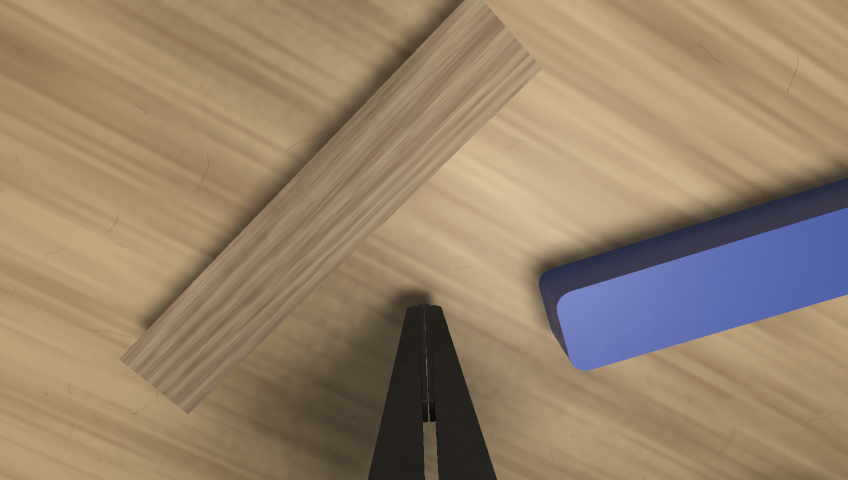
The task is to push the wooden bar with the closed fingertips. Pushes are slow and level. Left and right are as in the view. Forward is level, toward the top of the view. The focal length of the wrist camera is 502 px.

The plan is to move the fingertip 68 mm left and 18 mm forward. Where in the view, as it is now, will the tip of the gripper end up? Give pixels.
[163, 252]

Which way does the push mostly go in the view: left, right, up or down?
left

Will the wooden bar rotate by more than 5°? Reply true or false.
true
